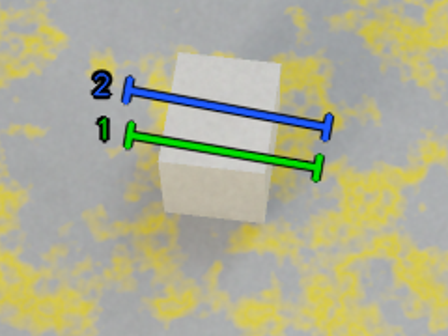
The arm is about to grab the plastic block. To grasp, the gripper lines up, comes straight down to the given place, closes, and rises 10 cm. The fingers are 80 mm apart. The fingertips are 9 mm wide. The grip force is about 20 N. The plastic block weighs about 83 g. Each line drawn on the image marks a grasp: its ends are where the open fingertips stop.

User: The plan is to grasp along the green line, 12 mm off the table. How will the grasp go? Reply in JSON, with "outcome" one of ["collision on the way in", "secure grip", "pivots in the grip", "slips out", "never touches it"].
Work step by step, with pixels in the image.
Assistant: Open fingertips: (129, 135) and (317, 167)
Way in: clear.
The fingers overlap it by 32 mm from their tips.
Width at the pads: 42 mm
Once gripped, the pads press on it head-on.
Weight: about 83 g
Center of mass: (221, 138), 1 mm horizontally from the middle of where it's gripped
The pads can hold that.
Answer: {"outcome": "secure grip"}
